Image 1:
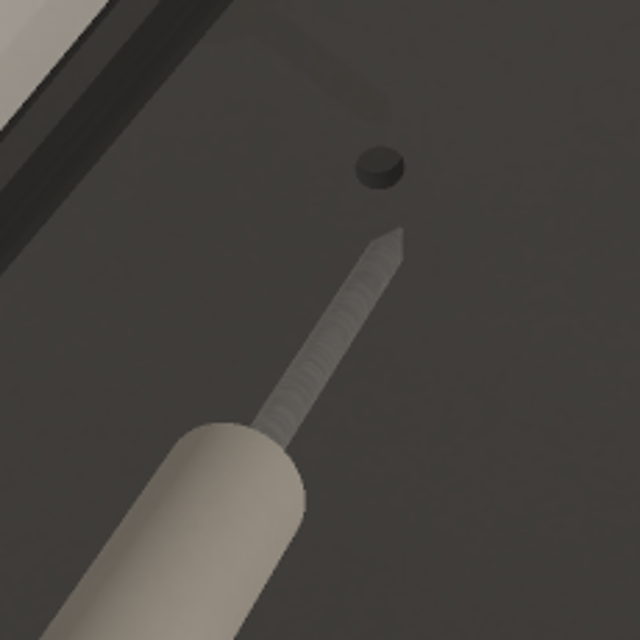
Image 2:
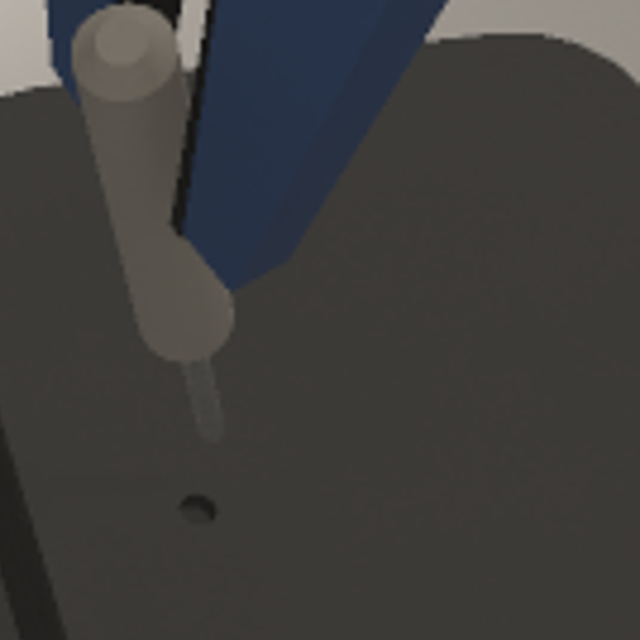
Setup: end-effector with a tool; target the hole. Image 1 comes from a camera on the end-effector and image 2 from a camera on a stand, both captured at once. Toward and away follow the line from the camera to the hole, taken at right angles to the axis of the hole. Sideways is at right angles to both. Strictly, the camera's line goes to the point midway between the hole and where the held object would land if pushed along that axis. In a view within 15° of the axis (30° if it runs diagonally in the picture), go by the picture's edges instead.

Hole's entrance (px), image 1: (379, 168)
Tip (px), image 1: (400, 229)
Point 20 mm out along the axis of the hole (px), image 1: (406, 381)
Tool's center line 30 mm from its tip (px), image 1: (200, 543)
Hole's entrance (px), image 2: (198, 509)
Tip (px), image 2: (214, 441)
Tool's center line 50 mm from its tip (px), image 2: (155, 185)
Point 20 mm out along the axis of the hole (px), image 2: (256, 364)
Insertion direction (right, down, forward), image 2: [-0.02, 0.53, 0.85]
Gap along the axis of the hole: 7.9 mm
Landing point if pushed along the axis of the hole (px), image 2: (192, 497)
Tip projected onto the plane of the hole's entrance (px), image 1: (390, 152)

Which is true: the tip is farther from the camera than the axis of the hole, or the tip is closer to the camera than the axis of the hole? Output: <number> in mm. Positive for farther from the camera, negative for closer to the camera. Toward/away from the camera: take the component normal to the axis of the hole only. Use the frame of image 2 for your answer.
0.8

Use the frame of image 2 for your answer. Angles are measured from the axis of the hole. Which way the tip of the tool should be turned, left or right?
It should be turned to the left.

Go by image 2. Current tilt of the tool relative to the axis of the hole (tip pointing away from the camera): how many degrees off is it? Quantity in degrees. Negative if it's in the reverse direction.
19
